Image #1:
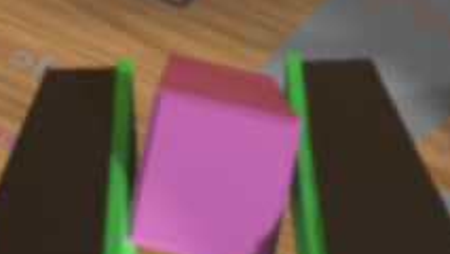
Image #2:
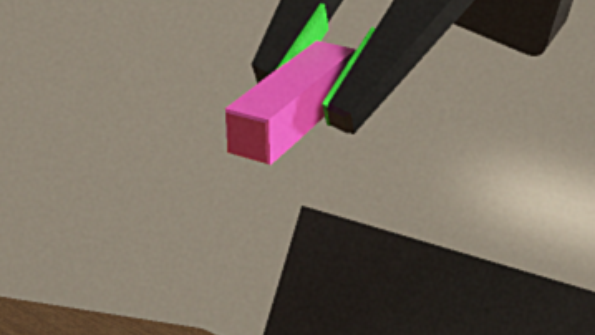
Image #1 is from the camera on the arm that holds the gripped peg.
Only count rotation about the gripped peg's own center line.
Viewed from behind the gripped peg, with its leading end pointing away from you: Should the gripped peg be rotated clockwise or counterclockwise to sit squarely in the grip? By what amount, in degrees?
counterclockwise, 14°
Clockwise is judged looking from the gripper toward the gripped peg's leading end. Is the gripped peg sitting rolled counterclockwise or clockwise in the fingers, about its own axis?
clockwise
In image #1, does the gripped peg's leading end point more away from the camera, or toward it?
away
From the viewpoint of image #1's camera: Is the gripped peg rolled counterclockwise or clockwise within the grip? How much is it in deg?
clockwise, 14°
